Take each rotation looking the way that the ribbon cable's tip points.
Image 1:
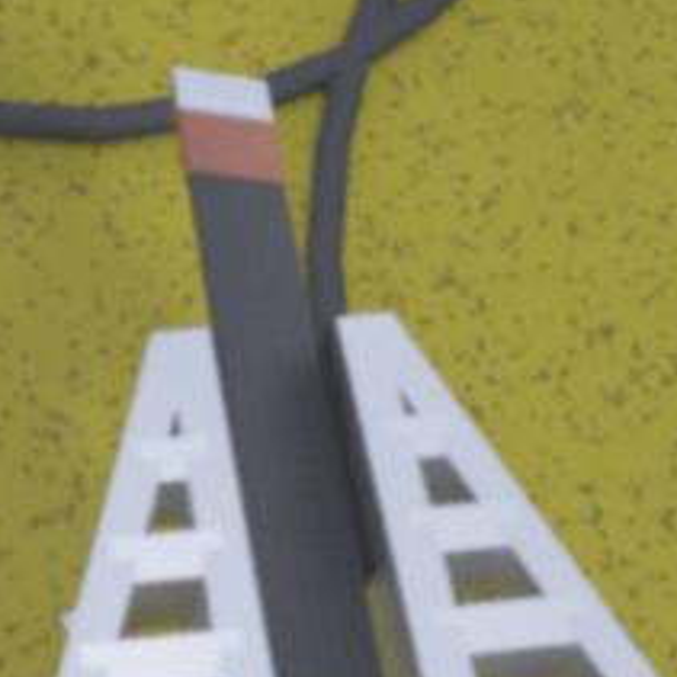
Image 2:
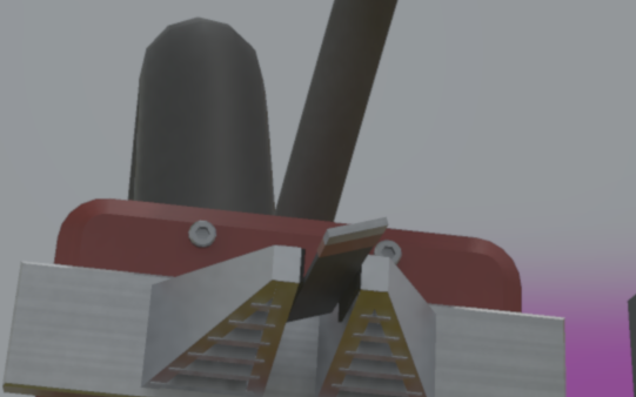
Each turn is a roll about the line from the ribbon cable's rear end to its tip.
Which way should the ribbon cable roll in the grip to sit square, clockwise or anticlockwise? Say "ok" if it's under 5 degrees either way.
Anticlockwise
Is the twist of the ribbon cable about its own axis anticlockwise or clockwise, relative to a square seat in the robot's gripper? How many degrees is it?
18 degrees clockwise
